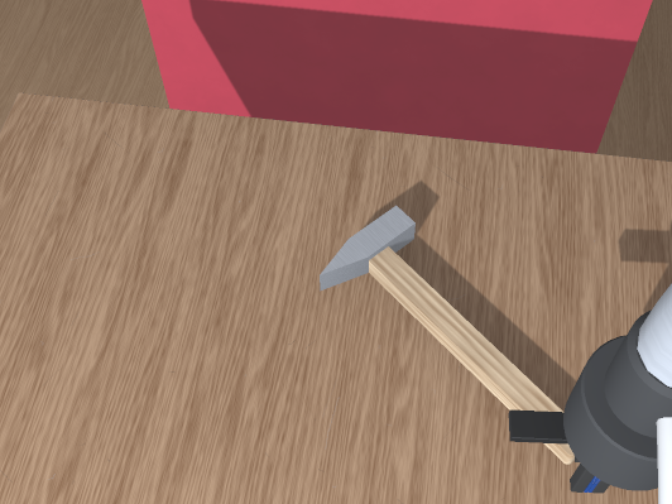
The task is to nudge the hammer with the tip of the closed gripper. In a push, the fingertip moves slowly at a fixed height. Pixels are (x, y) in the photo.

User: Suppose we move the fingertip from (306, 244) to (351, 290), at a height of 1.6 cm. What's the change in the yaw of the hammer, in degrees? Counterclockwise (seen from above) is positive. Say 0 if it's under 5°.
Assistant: 34
